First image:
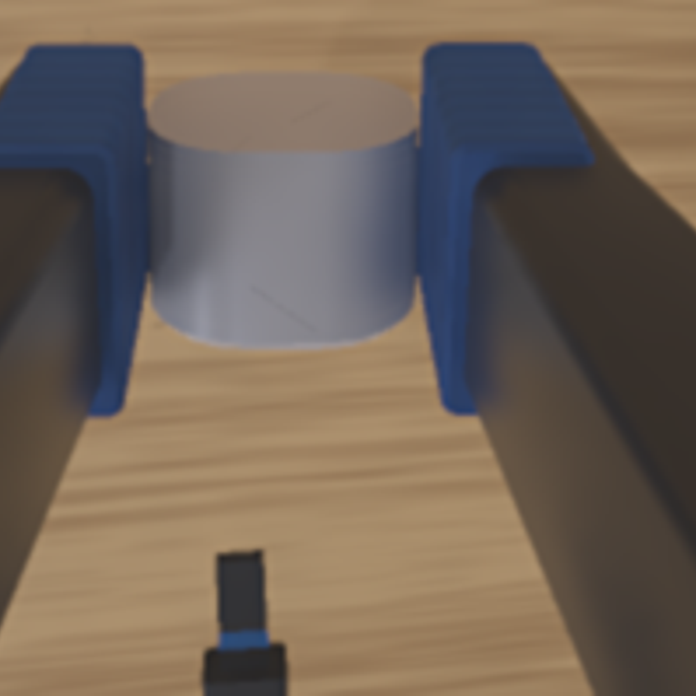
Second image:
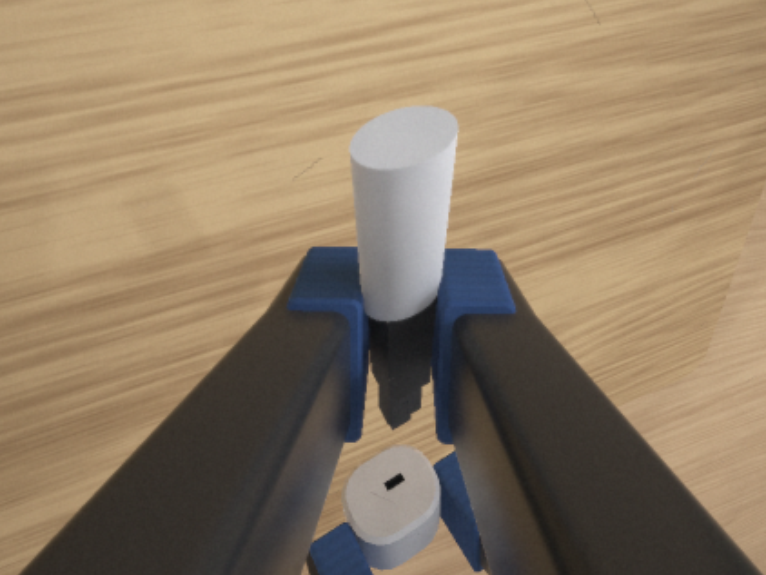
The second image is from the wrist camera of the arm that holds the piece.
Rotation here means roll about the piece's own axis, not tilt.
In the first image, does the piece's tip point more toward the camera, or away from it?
Toward
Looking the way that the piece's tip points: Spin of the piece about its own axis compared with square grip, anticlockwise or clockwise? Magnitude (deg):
Anticlockwise, 30°
